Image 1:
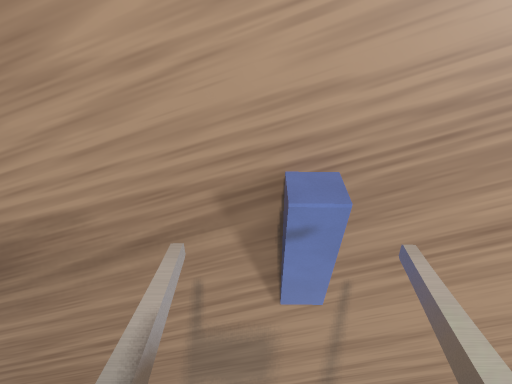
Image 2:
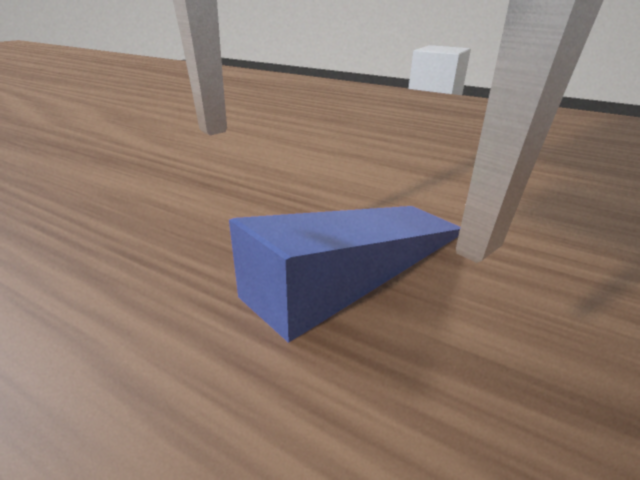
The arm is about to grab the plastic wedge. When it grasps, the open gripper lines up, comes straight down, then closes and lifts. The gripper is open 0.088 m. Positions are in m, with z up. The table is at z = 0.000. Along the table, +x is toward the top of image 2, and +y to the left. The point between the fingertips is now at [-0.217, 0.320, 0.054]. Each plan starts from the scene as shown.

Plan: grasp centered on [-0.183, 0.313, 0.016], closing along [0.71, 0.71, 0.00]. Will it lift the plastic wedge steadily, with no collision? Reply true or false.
true

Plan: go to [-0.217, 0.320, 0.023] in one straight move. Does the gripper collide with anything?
No

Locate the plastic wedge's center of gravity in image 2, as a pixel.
[340, 252]
